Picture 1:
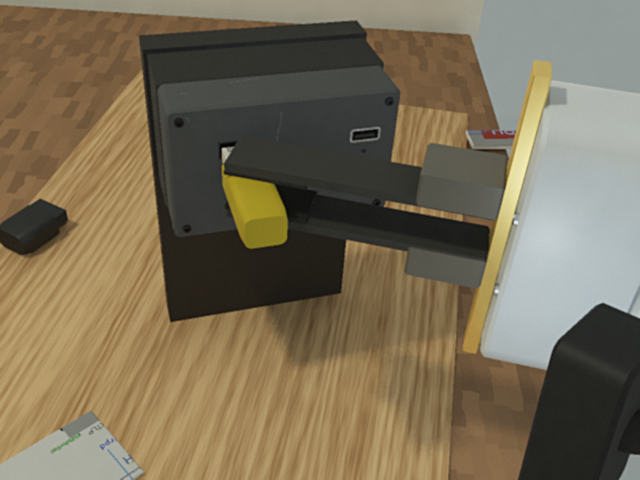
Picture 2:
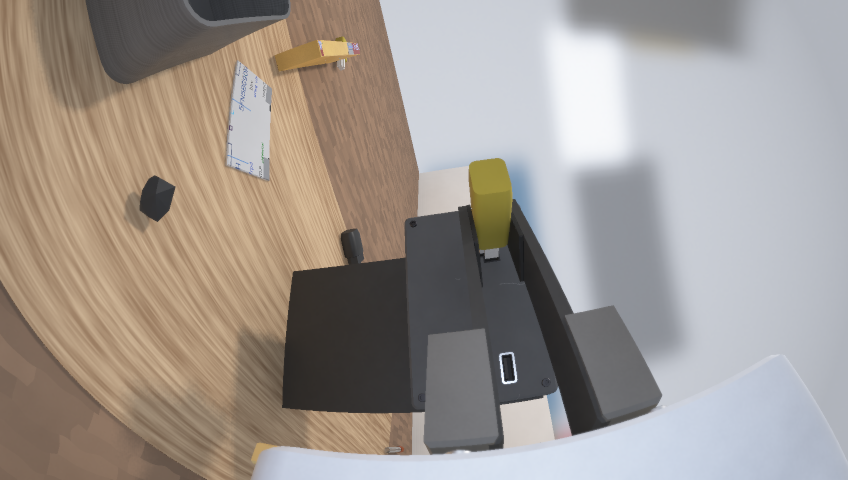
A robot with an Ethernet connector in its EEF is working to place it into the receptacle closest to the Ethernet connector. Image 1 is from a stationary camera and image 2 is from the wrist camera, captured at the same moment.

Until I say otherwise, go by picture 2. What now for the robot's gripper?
It's lined up and straight, so guide it straight in.
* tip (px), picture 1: (235, 153)
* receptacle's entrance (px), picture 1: (233, 149)
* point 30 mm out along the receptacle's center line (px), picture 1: (249, 189)
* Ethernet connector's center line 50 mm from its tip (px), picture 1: (262, 223)
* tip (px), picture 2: (489, 247)
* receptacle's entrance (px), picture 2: (490, 250)
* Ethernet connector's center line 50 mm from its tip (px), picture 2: (489, 184)
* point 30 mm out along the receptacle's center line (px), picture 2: (490, 217)
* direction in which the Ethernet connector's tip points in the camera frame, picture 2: [0.17, 0.50, 0.85]
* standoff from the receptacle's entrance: 2.7 mm
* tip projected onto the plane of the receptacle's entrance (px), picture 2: (489, 250)
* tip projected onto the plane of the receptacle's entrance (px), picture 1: (234, 149)

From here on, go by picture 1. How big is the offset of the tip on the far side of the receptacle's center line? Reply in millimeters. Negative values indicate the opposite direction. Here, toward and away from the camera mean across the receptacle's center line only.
0.2
